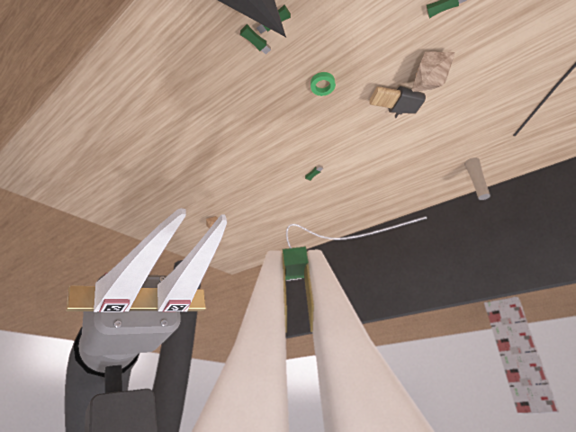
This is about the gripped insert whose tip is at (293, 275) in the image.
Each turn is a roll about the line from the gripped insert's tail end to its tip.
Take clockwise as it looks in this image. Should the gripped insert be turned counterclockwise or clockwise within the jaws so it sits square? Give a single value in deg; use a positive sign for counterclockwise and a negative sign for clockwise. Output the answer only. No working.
-6

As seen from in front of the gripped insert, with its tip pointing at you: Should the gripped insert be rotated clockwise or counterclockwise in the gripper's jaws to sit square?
Counterclockwise
